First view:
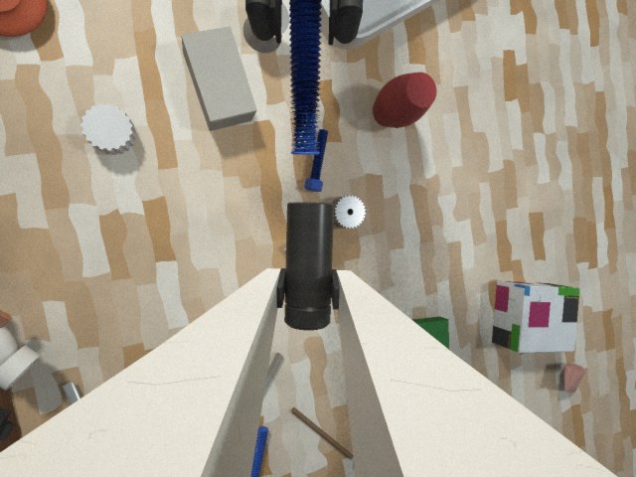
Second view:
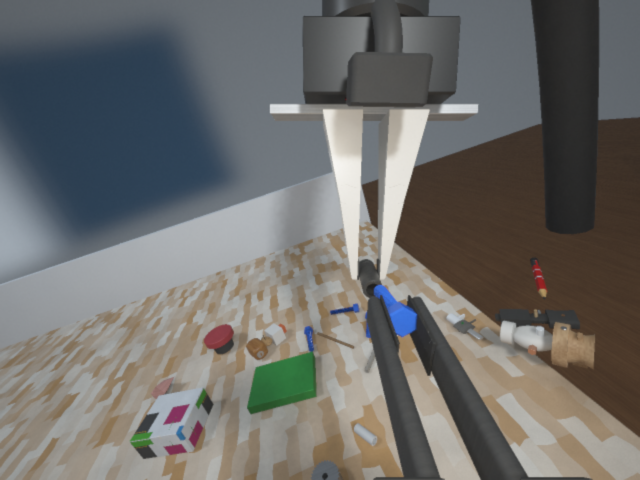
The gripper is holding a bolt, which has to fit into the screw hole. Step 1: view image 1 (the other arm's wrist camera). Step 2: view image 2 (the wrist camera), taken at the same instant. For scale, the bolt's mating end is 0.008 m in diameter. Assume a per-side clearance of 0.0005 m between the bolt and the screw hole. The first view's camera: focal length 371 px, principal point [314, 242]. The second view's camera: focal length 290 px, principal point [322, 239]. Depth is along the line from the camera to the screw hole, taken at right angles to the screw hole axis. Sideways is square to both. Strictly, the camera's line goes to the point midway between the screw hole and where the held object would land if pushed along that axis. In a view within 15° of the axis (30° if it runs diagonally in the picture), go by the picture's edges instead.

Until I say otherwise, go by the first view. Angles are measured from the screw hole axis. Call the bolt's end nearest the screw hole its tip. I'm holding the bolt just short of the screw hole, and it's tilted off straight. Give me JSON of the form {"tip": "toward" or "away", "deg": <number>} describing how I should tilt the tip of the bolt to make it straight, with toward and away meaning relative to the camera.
{"tip": "toward", "deg": 13.0}

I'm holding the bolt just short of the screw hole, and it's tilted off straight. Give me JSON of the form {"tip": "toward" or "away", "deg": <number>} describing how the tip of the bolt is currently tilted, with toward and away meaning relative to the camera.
{"tip": "away", "deg": 13.0}

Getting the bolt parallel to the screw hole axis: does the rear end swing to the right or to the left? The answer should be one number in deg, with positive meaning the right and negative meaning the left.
1.3

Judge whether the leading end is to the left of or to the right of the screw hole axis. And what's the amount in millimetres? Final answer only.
left, 2 mm

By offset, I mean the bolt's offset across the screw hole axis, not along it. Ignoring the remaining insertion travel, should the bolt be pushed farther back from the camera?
Yes.

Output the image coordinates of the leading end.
[305, 154]

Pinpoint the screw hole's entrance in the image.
[310, 203]

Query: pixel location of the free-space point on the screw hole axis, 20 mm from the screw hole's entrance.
[312, 132]

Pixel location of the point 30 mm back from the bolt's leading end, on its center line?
[305, 27]

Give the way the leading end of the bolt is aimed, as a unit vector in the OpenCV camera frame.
[-0.01, 0.96, 0.28]

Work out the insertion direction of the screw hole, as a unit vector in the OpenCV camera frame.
[-0.03, 1.00, 0.06]

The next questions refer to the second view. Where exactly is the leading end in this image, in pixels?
[380, 291]

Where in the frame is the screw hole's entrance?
[373, 289]

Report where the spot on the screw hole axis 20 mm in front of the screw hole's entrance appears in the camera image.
[378, 307]

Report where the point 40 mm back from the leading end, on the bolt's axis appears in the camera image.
[398, 316]

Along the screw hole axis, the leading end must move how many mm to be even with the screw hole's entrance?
13 mm

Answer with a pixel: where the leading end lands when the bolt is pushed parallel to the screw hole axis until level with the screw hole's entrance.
[376, 280]

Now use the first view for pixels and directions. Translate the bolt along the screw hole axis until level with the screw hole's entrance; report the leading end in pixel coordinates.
[303, 202]
